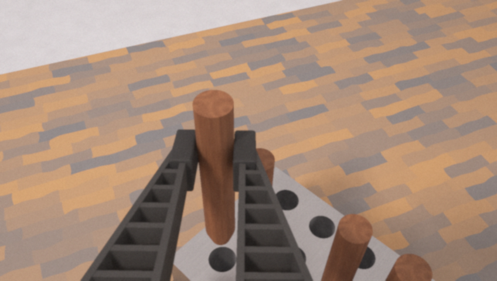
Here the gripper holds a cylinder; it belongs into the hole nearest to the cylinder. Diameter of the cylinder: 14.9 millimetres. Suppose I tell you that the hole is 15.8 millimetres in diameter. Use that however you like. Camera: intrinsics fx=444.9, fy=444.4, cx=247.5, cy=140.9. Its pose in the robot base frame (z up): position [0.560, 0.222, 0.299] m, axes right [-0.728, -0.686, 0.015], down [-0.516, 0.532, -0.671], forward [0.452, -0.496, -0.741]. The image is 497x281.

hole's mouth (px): (222, 259)
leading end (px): (220, 236)
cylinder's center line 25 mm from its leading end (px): (219, 209)
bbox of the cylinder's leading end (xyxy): [211, 228, 230, 245]
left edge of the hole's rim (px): (208, 260)
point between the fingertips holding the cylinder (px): (216, 144)
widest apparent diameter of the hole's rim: 28 px
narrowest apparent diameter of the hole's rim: 25 px
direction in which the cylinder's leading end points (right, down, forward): [-0.02, 0.67, 0.74]
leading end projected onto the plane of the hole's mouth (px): (222, 262)
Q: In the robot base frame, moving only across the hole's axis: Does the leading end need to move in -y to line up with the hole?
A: yes
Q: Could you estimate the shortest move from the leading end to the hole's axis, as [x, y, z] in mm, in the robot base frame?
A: [1.3, -1.3, 0.0]
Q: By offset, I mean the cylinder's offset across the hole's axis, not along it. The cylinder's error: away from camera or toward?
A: Toward the camera.
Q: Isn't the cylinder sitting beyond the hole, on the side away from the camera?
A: No
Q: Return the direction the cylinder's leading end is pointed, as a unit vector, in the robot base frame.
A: [0.00, 0.00, -1.00]
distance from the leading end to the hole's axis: 1.8 mm
